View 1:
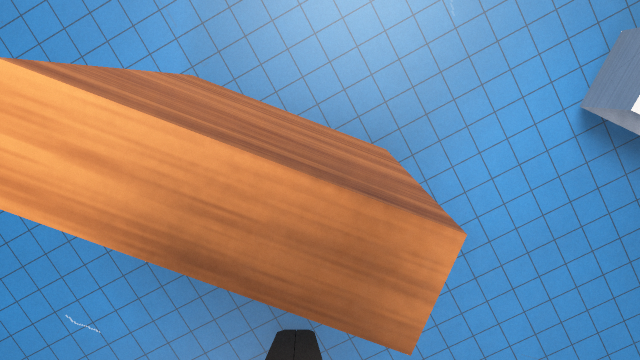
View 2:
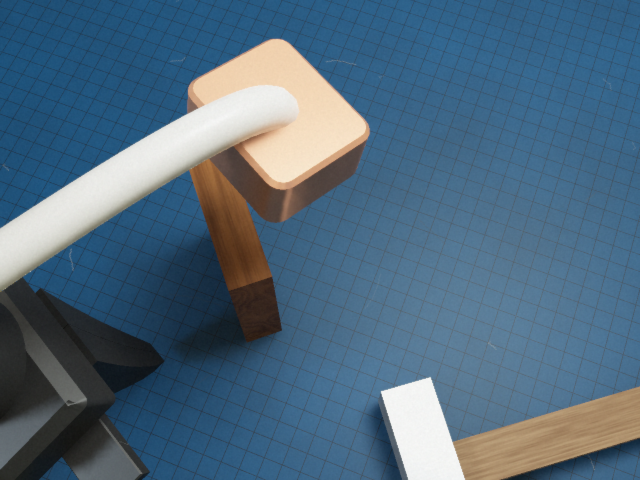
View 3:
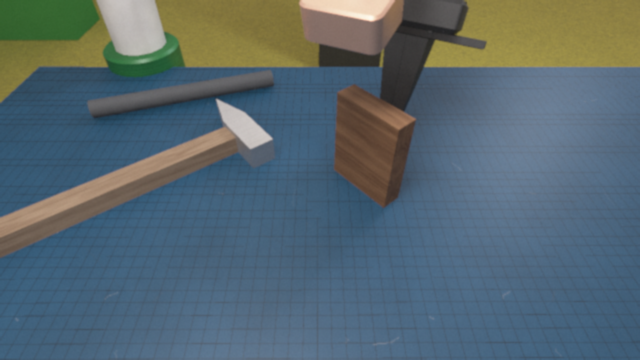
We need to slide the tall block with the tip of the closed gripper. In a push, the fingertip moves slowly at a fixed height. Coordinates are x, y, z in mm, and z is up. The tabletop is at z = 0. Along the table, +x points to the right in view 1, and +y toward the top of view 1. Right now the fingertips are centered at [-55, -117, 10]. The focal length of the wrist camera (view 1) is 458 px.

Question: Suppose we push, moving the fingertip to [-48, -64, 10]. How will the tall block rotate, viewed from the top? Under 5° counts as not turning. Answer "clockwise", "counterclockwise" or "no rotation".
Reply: counterclockwise

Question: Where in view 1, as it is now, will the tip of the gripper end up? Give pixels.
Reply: [319, 161]

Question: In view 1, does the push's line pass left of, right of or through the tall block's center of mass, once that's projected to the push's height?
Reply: Right of it
